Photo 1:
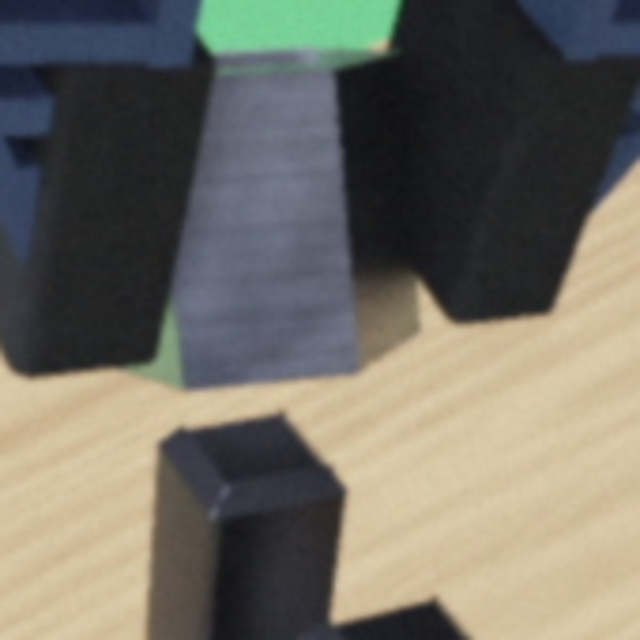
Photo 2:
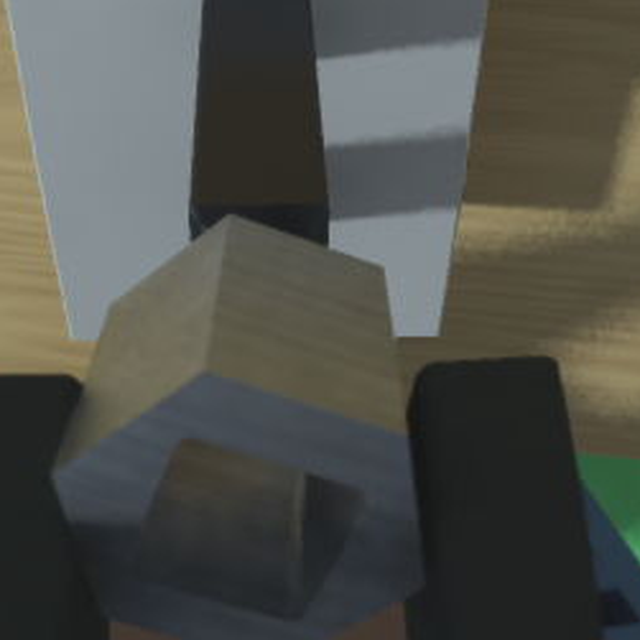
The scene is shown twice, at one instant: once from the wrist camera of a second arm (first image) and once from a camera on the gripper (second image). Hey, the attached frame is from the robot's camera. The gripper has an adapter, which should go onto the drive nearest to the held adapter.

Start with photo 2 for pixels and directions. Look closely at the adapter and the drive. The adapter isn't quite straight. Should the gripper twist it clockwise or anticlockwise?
anticlockwise
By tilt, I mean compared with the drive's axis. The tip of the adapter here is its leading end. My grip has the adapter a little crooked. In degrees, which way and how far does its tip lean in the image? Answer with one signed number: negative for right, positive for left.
-3°
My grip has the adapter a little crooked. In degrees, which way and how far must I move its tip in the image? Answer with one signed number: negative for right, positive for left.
3°
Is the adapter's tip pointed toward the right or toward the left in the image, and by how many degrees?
Toward the right, 3°
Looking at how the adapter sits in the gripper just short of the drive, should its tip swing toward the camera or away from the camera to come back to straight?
Its tip should swing 19° toward the camera.
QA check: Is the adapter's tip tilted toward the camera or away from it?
The tip is tilted 19° away from the camera.
